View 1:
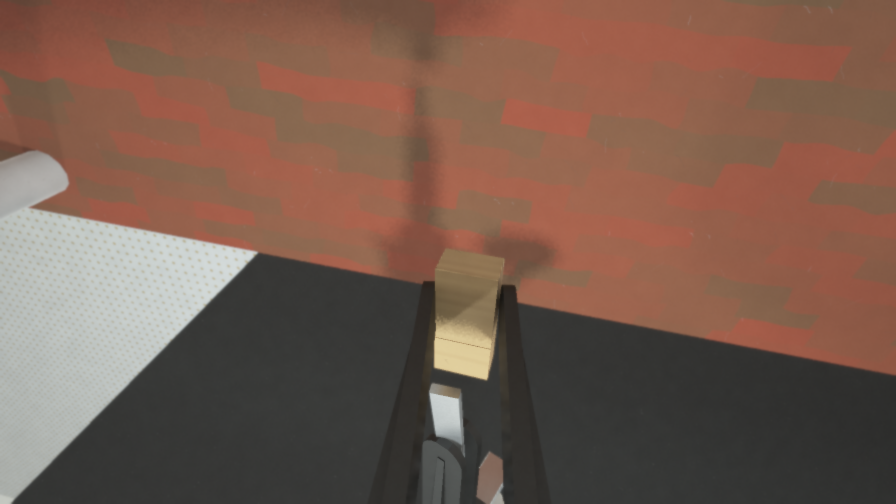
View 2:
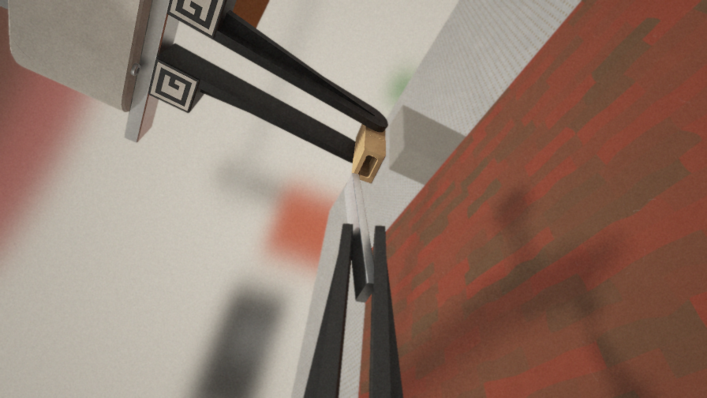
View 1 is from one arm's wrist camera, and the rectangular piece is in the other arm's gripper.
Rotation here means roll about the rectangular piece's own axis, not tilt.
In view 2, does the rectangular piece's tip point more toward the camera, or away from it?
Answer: Away
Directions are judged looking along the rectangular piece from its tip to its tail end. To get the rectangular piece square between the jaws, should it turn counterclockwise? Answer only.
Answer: No
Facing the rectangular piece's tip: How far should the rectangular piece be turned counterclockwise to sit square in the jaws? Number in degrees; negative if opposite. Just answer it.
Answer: -20
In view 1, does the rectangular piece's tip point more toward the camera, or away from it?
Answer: Toward
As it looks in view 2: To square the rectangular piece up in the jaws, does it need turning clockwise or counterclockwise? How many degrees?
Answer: 20 degrees counterclockwise
